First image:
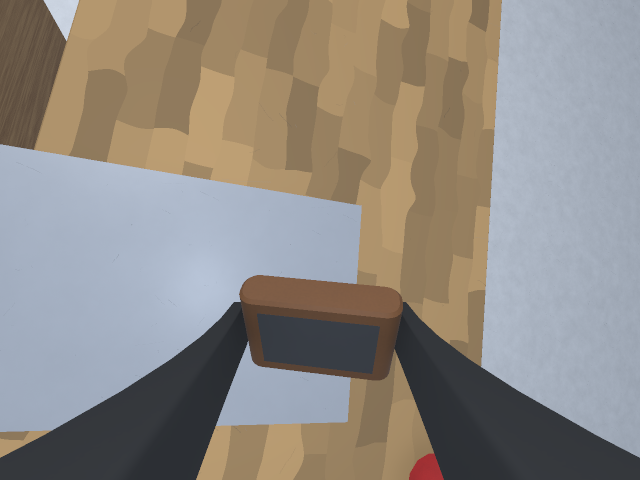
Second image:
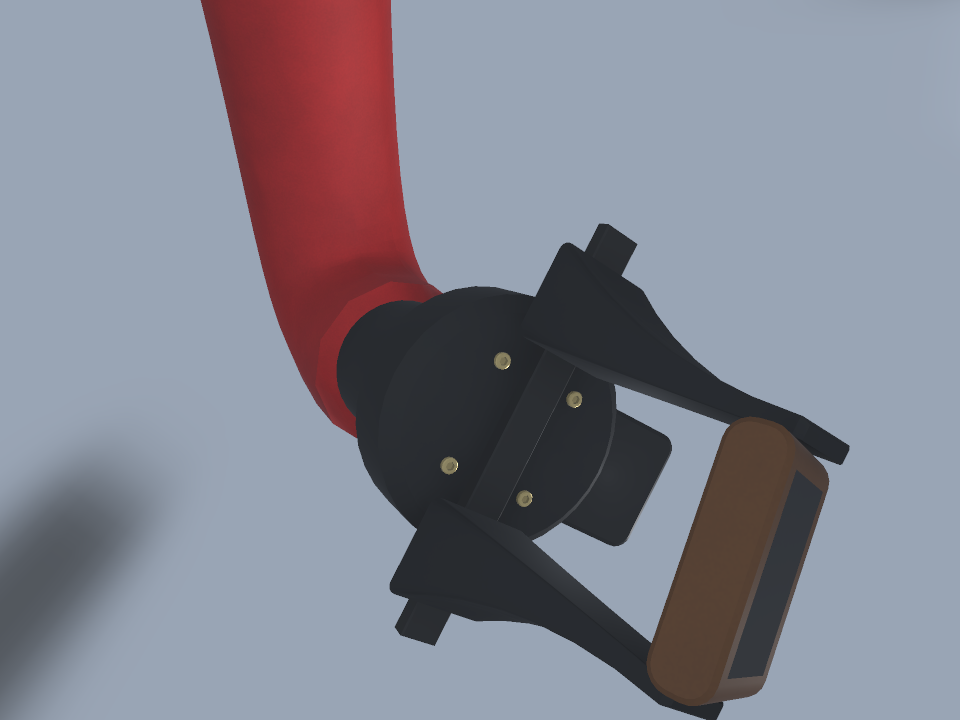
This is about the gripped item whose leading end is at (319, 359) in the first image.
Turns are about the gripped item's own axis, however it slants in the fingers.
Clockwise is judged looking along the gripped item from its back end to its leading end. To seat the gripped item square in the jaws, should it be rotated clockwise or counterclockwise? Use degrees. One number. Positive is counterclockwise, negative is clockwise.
8
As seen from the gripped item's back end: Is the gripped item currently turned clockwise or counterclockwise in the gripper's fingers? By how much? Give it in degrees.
8° clockwise
